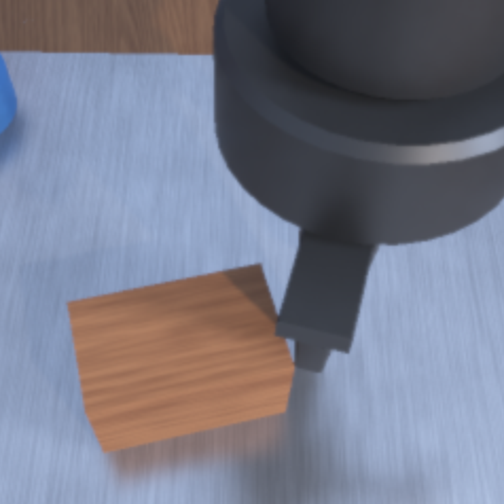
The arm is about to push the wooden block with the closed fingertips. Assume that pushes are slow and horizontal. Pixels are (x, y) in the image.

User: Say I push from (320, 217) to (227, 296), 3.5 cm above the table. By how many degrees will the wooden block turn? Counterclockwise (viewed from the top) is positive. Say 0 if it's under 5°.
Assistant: 0
